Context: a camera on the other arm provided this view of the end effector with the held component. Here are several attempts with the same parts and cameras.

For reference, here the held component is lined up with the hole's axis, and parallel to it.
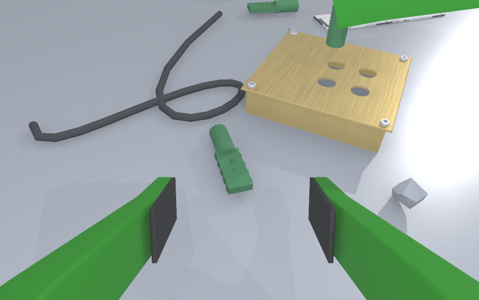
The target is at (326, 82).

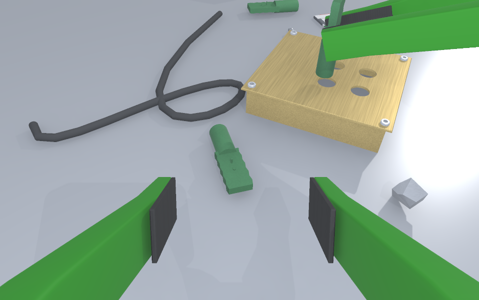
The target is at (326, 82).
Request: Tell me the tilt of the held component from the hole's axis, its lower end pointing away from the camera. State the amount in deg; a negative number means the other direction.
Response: 0
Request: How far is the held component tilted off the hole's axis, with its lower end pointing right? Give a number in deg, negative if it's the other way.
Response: 0

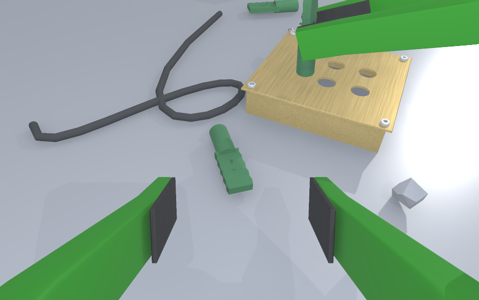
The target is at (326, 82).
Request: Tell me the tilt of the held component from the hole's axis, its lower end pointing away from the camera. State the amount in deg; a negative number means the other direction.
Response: 1
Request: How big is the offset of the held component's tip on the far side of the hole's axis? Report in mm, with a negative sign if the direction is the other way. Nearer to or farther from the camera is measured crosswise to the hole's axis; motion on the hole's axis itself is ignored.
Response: -11
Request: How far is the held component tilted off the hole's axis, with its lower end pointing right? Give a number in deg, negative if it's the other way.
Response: 4

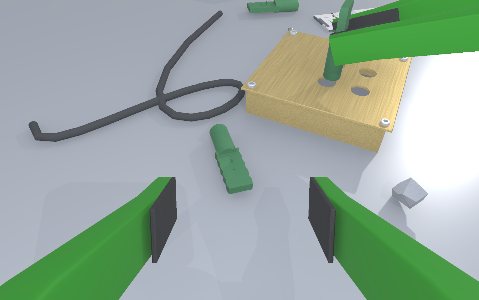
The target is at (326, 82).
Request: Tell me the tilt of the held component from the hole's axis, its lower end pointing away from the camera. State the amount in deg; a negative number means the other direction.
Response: 1
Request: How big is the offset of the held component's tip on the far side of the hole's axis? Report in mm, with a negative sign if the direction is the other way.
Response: 4
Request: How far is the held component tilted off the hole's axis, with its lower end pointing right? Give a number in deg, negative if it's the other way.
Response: 0

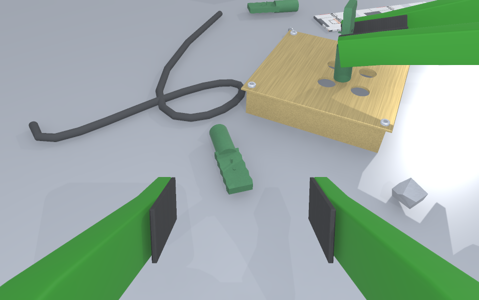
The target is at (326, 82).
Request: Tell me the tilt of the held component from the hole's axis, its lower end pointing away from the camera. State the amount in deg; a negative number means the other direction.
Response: -1
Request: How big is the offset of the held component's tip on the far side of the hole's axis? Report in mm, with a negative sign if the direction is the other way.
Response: 6
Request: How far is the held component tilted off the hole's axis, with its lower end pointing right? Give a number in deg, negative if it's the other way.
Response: 6

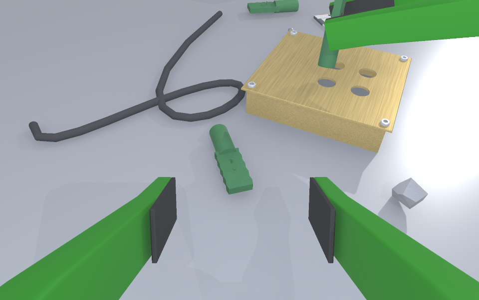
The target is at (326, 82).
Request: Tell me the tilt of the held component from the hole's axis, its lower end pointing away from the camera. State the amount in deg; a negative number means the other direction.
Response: -21
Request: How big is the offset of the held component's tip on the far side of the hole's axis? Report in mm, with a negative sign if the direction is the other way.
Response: 4
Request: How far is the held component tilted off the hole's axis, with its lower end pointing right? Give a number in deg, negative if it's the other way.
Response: -1

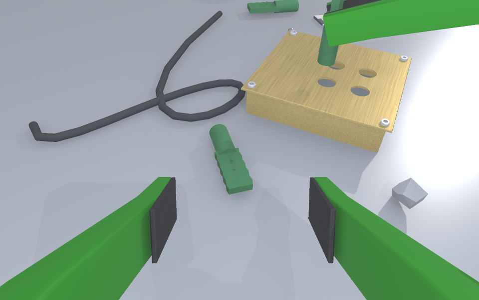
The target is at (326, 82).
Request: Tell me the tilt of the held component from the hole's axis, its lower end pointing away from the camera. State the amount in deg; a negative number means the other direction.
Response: -5
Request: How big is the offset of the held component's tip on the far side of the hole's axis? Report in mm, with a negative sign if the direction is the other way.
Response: 2

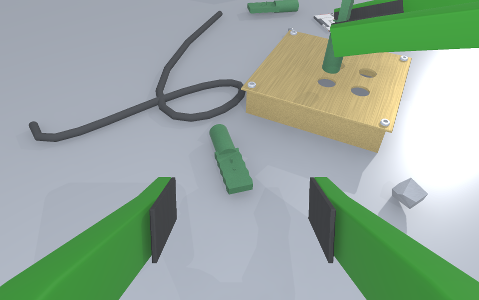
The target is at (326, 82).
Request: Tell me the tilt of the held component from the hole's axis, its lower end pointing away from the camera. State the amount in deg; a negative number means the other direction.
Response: 0
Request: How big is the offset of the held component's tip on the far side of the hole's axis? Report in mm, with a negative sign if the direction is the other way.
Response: -1
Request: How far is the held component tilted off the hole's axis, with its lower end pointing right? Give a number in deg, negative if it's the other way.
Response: -2
